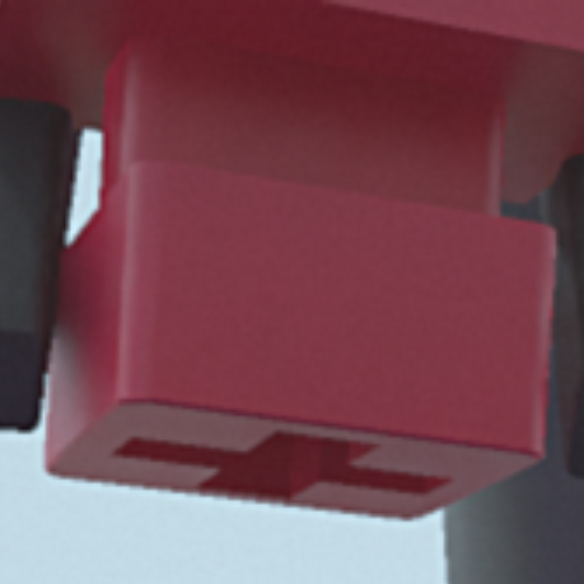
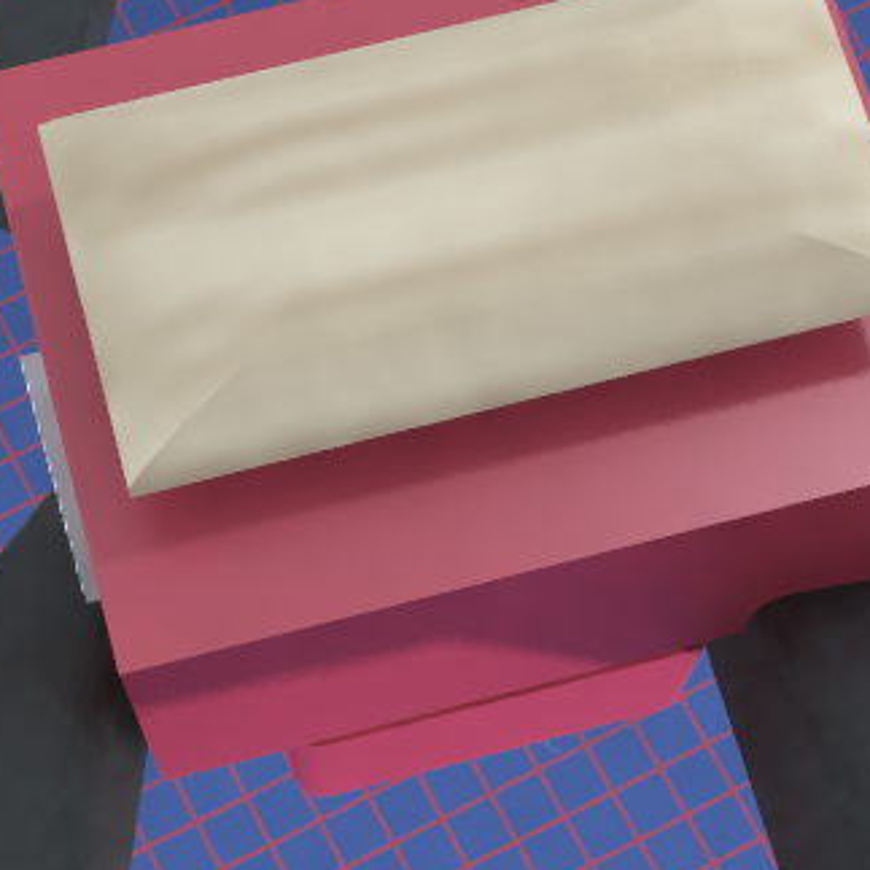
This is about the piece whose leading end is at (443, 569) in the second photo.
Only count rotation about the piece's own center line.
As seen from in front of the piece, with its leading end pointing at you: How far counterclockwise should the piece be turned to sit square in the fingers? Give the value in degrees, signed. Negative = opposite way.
13
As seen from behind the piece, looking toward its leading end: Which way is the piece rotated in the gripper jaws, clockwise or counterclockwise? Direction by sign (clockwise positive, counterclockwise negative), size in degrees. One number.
-13
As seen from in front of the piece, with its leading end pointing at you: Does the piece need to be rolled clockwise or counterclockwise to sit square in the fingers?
counterclockwise
